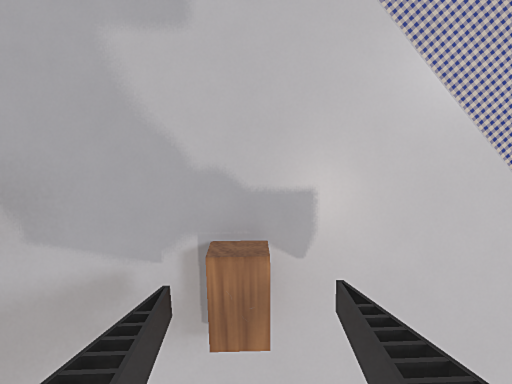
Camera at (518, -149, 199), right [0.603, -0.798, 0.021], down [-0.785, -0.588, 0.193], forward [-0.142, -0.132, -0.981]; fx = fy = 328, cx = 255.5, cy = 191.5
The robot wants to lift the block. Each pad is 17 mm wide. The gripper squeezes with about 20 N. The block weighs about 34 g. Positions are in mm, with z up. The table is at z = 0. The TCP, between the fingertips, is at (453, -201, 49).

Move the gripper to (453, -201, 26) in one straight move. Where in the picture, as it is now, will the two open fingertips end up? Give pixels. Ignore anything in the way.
(180, 280) and (325, 275)

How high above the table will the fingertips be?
26 mm

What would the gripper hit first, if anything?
Nothing

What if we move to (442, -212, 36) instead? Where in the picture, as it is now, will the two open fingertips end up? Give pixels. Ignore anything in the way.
(181, 313) and (332, 308)

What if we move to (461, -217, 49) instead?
(207, 304) and (371, 299)

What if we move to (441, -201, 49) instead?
(157, 318) and (320, 312)

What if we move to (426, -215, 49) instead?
(164, 353) and (323, 347)

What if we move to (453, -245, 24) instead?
(243, 320) and (382, 315)

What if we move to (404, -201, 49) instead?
(118, 370) and (276, 364)

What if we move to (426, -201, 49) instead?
(142, 338) and (303, 333)

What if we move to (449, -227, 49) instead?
(209, 333) and (369, 327)
